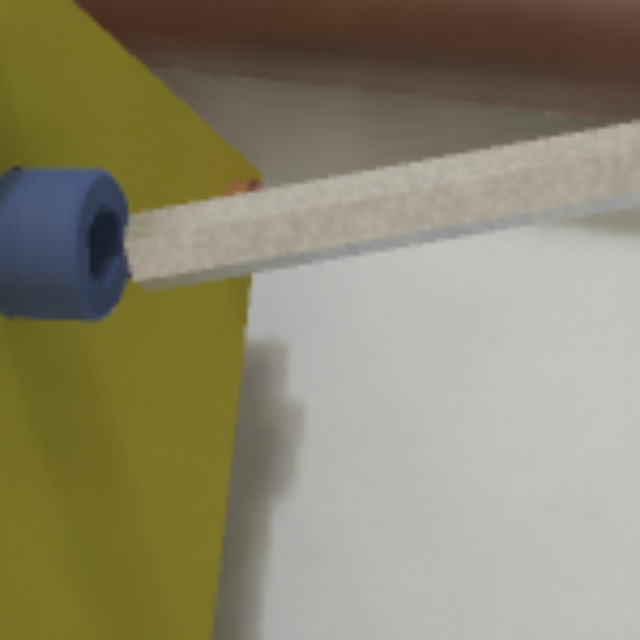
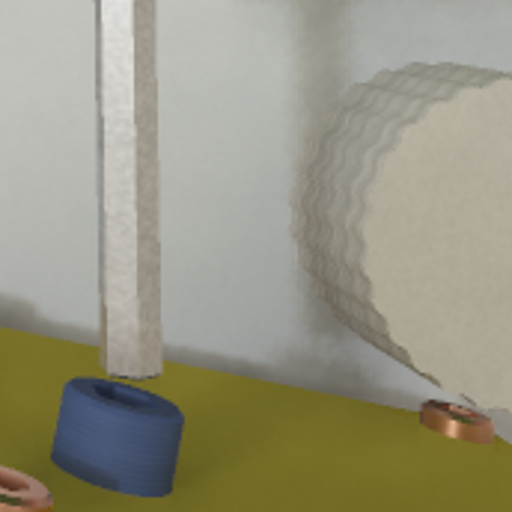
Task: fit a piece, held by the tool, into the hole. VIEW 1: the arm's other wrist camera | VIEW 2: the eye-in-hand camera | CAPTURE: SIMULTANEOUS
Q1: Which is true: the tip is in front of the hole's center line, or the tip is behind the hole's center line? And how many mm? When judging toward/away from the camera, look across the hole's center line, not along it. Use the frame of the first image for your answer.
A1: 0.5 mm behind
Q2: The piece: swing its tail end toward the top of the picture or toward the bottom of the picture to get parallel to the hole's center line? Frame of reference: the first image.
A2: down
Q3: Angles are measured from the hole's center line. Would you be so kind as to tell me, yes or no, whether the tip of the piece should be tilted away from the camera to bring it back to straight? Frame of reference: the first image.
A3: Yes
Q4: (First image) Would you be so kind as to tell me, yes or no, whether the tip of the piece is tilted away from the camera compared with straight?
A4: No
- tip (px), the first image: (134, 254)
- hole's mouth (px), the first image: (104, 245)
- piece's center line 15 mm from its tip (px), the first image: (372, 211)
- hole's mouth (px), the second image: (124, 396)
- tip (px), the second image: (130, 372)
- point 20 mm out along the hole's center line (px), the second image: (171, 141)
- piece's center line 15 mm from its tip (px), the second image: (127, 178)
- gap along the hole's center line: 1.7 mm
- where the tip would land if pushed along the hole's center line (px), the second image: (126, 394)
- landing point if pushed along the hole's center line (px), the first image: (107, 253)
